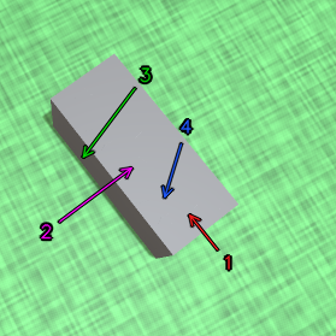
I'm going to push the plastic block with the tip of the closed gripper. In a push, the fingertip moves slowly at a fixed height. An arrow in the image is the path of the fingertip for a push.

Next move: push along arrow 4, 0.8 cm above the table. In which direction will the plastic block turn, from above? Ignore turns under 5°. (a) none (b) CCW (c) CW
c
